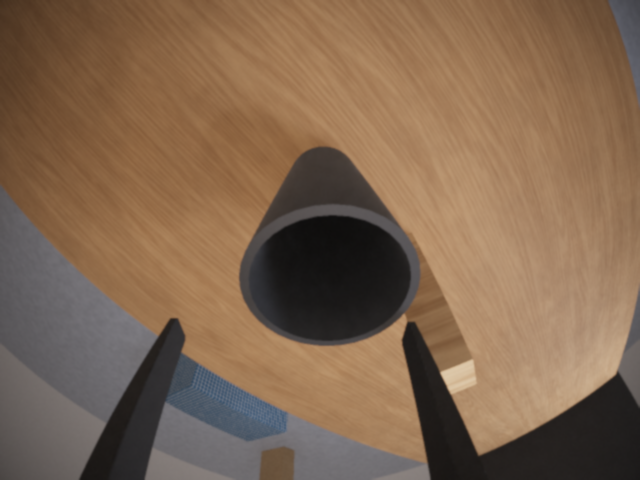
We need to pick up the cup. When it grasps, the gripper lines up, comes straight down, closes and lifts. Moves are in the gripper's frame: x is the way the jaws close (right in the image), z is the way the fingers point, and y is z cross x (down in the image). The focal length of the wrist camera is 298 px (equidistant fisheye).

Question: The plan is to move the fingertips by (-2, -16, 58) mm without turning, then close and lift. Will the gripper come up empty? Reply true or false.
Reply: true

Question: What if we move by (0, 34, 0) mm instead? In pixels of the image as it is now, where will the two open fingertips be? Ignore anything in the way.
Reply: (202, 372) and (389, 376)

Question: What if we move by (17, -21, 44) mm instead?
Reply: (234, 230) and (422, 231)

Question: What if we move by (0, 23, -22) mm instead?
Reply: (184, 398) and (402, 403)

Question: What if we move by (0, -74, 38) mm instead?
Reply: (178, 127) and (407, 123)
